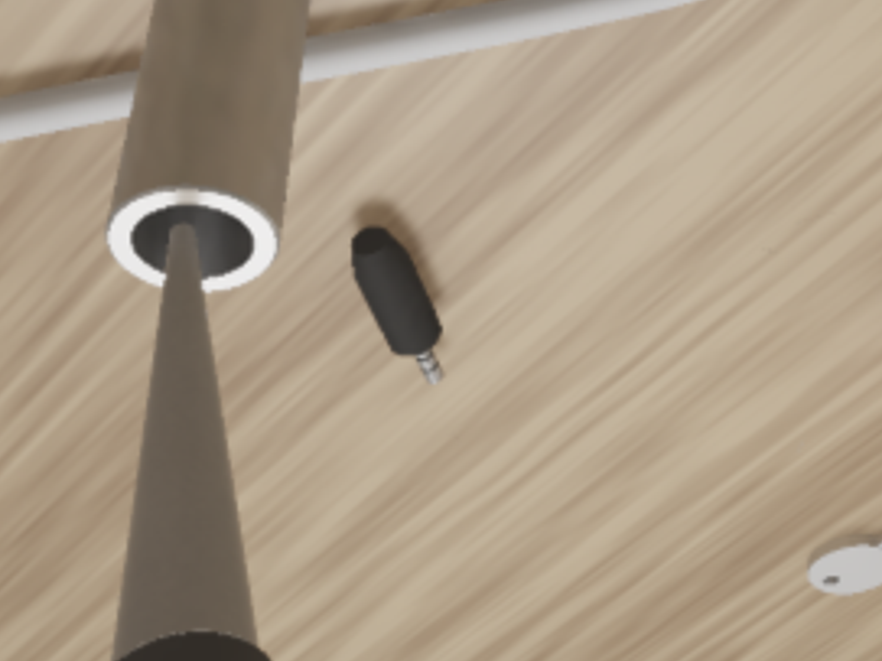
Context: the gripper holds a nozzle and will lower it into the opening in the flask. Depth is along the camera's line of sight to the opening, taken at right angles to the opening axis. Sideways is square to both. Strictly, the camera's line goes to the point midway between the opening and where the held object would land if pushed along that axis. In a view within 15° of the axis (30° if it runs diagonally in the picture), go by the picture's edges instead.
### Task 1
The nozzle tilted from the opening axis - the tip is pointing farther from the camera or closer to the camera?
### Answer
Farther
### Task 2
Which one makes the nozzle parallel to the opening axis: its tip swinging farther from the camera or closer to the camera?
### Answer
Closer
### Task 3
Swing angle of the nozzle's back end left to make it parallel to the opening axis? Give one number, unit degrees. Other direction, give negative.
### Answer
+7
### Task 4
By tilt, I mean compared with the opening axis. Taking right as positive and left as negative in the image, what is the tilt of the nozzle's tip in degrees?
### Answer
-7°
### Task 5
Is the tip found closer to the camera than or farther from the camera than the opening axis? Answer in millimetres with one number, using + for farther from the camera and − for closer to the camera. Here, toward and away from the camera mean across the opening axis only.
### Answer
-3
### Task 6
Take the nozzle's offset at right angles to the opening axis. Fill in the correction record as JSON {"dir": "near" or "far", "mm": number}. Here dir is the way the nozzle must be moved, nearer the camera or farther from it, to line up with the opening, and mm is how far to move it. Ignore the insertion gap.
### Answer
{"dir": "far", "mm": 3}
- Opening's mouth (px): (193, 242)
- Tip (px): (182, 231)
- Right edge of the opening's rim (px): (255, 249)
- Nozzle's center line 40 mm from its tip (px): (185, 601)
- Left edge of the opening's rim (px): (129, 235)
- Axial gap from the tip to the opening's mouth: 1 mm
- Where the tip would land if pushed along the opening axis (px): (184, 220)
